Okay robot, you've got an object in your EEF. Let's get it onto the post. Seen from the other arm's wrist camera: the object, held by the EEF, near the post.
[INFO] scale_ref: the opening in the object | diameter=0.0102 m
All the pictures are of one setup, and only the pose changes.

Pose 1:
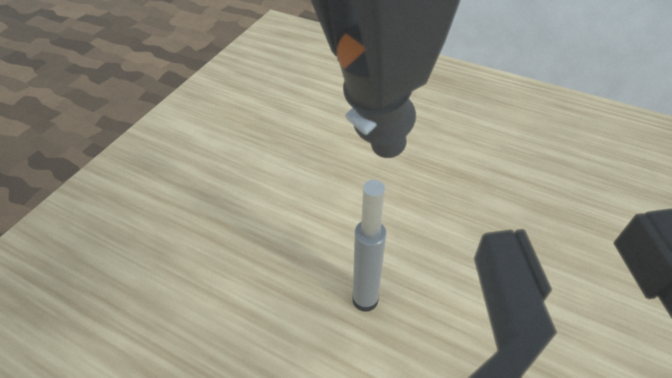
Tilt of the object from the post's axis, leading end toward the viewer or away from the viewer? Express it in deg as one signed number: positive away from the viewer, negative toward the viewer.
18

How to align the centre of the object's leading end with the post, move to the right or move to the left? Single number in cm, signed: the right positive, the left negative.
-0.43

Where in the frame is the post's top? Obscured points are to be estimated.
[374, 187]

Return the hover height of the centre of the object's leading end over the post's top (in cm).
2.70 cm

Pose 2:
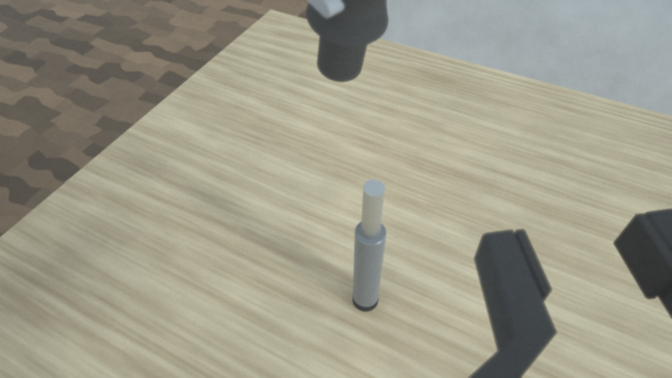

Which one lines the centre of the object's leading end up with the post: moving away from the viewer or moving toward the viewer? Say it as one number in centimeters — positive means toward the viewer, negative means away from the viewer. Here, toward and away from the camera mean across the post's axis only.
-1.00

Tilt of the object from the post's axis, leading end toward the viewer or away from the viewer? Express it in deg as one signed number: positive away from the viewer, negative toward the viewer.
13

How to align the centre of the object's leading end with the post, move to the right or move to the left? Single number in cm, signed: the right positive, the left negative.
1.39

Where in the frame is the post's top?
[374, 187]

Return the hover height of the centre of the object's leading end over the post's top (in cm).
6.88 cm

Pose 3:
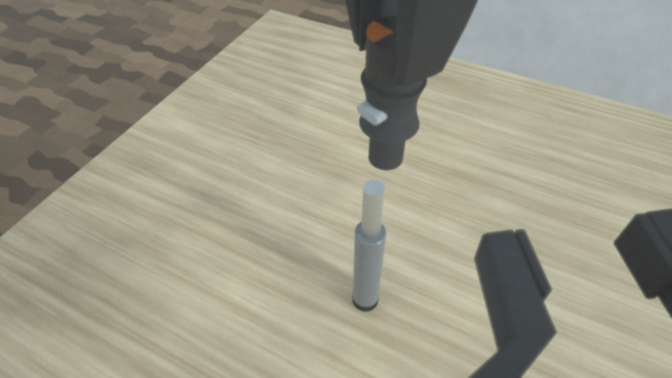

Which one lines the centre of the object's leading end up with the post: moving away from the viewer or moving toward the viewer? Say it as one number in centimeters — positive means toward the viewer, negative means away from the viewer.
-0.08

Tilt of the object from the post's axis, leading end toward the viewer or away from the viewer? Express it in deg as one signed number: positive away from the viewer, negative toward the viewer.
0

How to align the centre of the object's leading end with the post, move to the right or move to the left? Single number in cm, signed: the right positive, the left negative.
-0.36

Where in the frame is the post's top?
[374, 187]

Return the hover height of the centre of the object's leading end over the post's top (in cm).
1.97 cm

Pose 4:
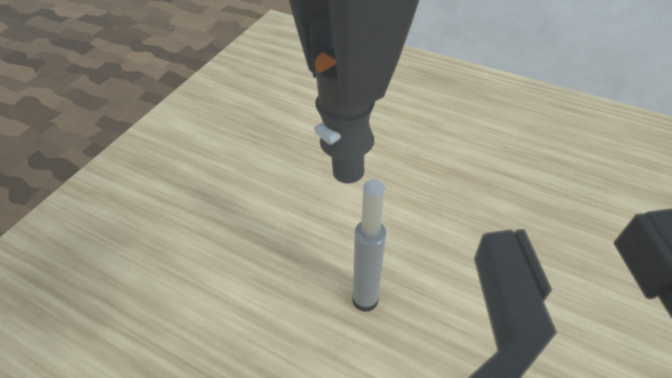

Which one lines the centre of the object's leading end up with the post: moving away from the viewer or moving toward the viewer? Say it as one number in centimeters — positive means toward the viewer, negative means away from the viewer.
0.44

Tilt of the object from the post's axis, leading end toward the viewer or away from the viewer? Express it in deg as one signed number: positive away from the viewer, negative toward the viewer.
0

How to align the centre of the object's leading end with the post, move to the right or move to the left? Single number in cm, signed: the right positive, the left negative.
1.13

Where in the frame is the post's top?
[374, 187]

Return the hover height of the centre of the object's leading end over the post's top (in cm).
0.45 cm

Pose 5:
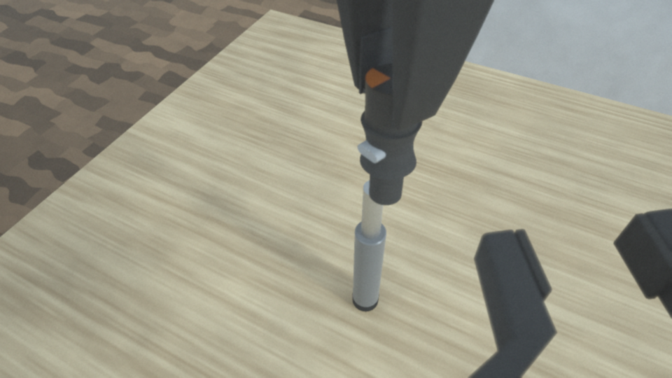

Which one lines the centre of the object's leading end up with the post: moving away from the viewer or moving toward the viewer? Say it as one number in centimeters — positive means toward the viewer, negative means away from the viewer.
-0.54

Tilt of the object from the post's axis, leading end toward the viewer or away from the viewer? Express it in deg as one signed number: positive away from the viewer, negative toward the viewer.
-5

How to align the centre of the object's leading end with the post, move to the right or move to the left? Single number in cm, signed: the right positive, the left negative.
-0.50

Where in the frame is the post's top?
[374, 187]

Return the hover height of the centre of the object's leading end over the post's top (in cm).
0.30 cm

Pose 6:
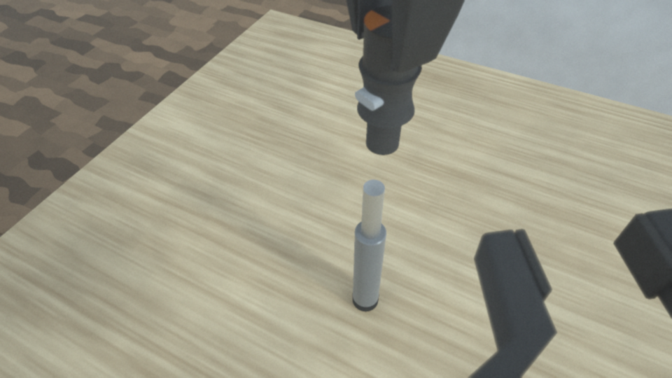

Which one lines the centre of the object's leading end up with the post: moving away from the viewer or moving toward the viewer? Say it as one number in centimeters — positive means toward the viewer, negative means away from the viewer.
0.89

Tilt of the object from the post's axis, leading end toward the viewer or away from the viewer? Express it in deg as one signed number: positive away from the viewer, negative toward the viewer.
1

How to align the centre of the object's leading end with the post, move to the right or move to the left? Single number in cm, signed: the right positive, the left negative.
-0.19

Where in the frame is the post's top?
[374, 187]

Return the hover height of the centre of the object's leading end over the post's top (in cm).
1.80 cm

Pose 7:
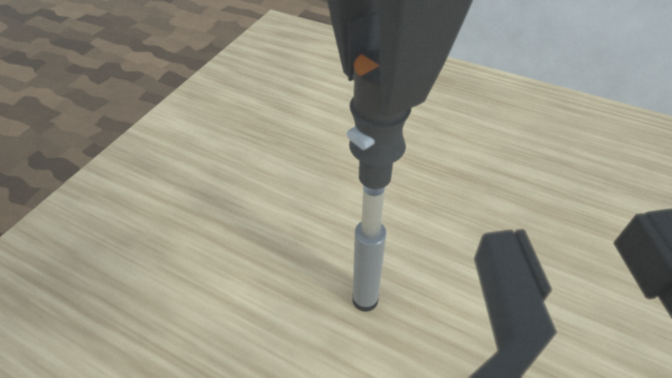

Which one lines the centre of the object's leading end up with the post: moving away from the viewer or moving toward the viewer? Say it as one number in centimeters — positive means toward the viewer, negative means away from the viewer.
0.00

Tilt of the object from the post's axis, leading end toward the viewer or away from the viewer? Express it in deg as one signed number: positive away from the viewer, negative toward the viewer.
0

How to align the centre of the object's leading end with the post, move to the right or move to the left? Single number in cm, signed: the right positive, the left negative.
0.00

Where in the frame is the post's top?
[374, 187]

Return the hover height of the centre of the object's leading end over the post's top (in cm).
0.68 cm

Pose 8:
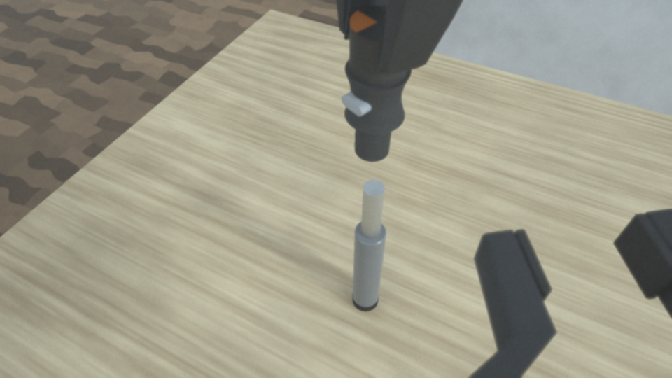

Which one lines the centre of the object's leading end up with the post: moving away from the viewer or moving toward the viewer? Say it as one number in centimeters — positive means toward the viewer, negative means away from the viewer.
0.10

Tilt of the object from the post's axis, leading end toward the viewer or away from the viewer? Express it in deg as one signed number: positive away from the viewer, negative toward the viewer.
1

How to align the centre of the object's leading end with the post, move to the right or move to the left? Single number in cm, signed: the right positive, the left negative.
0.21

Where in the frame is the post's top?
[374, 187]

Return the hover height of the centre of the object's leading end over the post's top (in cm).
2.20 cm
